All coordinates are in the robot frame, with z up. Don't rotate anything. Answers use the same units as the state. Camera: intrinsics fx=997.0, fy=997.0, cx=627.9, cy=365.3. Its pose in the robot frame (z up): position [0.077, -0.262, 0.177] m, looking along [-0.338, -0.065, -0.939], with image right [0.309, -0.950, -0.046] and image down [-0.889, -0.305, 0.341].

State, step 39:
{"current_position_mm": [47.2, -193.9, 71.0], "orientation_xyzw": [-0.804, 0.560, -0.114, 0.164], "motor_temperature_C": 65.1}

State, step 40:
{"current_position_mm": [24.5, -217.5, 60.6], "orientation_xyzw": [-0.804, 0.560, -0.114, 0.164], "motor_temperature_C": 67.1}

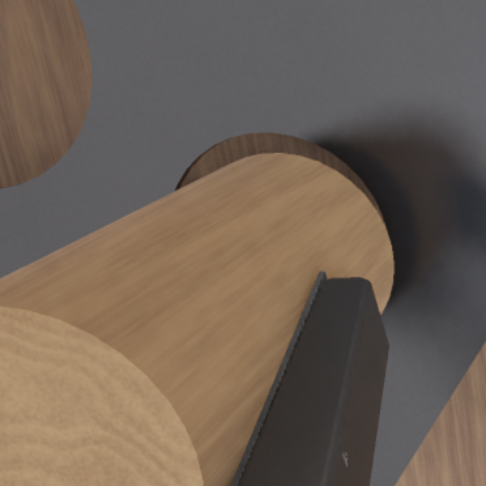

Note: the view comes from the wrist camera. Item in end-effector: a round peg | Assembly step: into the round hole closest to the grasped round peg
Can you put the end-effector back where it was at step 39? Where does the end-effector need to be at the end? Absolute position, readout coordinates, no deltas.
[47.2, -193.9, 71.0]

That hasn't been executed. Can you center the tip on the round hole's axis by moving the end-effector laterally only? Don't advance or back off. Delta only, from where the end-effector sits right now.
[-1.7, 4.5, 0.0]

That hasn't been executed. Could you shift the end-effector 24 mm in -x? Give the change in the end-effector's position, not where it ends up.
[-24.0, 0.0, 0.0]
